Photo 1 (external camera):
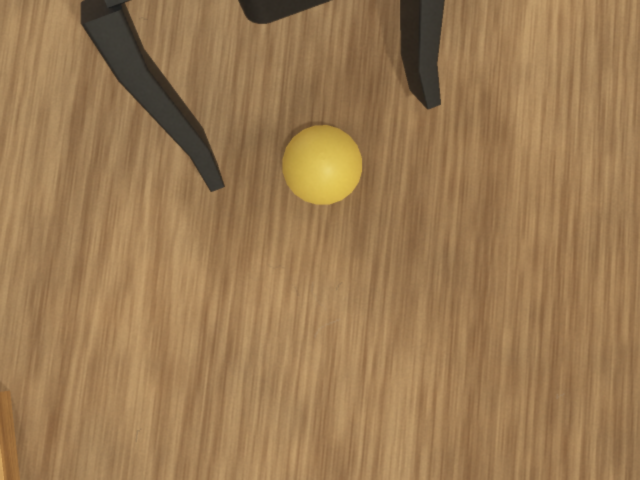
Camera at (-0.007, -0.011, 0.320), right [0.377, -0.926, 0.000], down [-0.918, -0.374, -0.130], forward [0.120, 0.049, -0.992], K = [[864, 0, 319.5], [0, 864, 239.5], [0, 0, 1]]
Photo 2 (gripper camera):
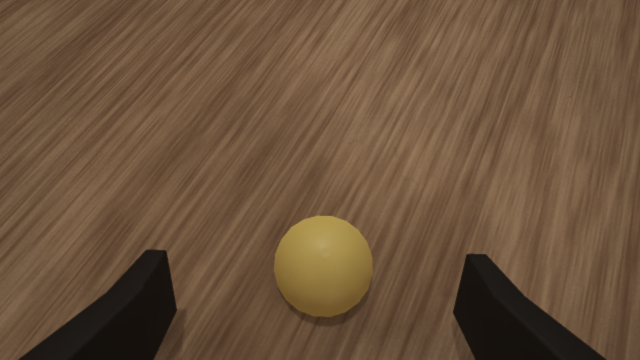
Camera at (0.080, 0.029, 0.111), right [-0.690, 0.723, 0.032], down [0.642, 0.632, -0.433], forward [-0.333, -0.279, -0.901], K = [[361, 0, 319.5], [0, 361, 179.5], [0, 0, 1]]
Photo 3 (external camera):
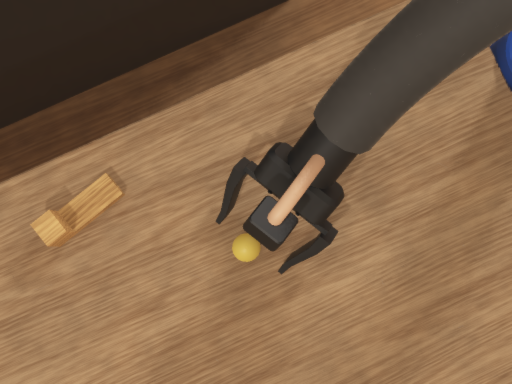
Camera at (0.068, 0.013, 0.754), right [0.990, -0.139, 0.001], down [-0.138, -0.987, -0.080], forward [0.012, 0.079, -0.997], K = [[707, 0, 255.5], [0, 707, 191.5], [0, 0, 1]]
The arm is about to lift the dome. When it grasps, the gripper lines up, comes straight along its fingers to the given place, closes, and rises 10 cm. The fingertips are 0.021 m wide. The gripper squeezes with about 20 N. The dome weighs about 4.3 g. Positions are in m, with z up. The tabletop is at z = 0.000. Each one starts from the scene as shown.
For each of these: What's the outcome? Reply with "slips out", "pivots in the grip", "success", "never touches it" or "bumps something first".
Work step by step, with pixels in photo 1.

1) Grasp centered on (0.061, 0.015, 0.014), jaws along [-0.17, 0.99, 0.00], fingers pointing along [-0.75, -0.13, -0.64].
Open fingertips: (220, 129) and (428, 173)
Their height above the table: 0.014 m
Way in: clear.
The fingers overlap it by 0.005 m from their tips.
They meet a corner or a slope.
That's too steep for friction to hold.
Answer: slips out

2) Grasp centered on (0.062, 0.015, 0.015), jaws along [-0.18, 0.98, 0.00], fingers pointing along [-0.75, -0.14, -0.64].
Open fingertips: (221, 127) and (430, 170)
Their height above the table: 0.015 m
Way in: clear.
The fingers overlap it by 0.003 m from their tips.
They meet a corner or a slope.
That's too steep for friction to hold.
Answer: slips out
